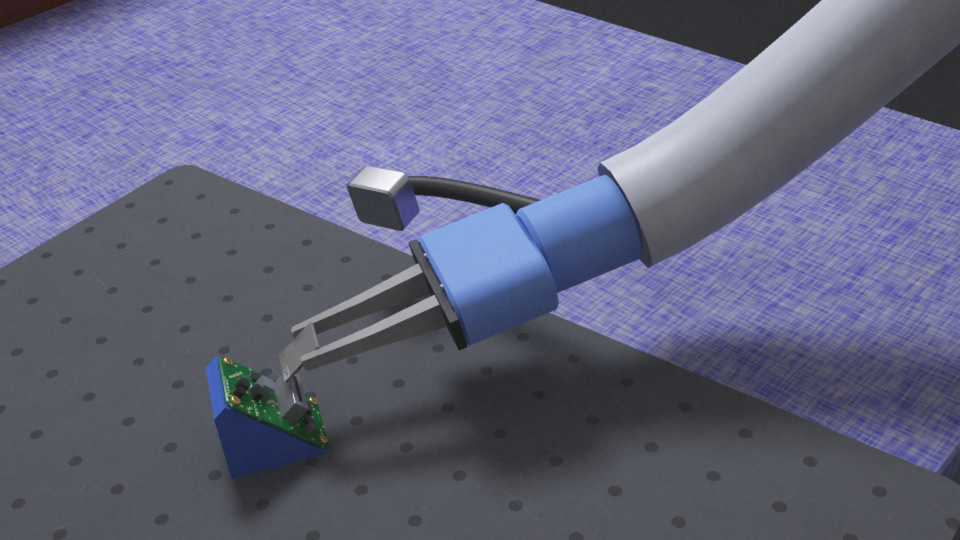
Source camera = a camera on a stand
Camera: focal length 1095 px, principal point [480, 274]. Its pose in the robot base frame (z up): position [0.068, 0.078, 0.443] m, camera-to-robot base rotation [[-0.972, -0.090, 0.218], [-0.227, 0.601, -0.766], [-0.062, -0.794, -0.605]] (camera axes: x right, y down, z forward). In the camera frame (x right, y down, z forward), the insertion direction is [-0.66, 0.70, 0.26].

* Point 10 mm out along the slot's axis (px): [307, 377]
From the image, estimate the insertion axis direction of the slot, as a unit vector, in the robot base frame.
[0.63, 0.37, -0.68]
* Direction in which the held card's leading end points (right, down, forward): [-0.67, 0.69, 0.28]
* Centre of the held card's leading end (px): [282, 369]
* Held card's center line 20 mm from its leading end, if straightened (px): [302, 347]
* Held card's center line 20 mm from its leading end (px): [303, 347]
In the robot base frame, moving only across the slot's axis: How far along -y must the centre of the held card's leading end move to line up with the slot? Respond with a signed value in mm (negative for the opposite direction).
-5
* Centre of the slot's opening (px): [297, 388]
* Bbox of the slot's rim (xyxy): [292, 374, 303, 402]
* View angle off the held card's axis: 63.0°
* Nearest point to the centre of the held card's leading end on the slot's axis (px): [299, 386]
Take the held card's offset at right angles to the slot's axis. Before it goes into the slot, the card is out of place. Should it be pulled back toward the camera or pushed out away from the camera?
Pulled back
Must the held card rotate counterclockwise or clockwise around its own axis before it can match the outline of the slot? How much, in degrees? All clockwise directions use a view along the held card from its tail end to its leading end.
1.2° clockwise
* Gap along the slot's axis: 2 mm
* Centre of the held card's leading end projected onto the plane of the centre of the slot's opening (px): [280, 371]
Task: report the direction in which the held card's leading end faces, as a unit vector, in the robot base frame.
[0.65, 0.35, -0.68]
